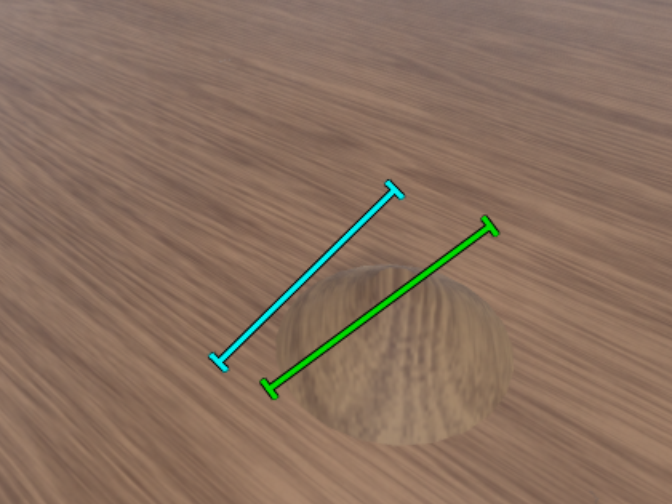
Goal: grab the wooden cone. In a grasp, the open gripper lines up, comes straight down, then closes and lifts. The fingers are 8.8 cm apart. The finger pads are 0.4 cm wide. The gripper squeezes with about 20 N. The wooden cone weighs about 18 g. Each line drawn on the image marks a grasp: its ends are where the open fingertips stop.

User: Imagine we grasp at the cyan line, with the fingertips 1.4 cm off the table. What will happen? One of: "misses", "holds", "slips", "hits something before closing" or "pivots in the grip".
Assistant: misses
